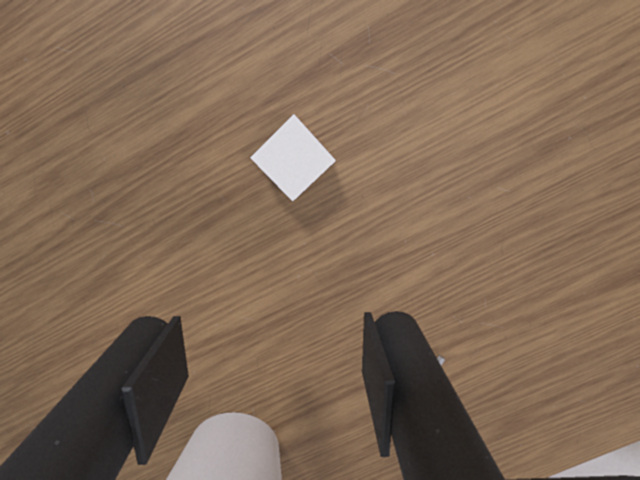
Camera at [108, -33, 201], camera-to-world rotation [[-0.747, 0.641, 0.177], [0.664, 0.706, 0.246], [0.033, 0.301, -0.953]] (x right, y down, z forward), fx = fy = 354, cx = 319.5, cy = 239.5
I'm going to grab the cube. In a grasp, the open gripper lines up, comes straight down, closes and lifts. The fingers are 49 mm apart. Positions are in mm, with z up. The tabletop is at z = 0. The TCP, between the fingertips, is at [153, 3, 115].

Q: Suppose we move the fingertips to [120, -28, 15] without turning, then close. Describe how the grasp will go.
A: It's held firmly, and lifts cleanly.
